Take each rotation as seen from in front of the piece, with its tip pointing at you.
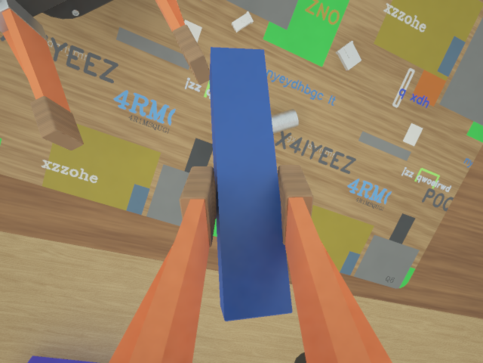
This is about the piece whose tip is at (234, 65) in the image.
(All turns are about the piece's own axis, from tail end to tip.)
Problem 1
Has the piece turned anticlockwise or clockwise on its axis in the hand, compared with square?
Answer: Anticlockwise
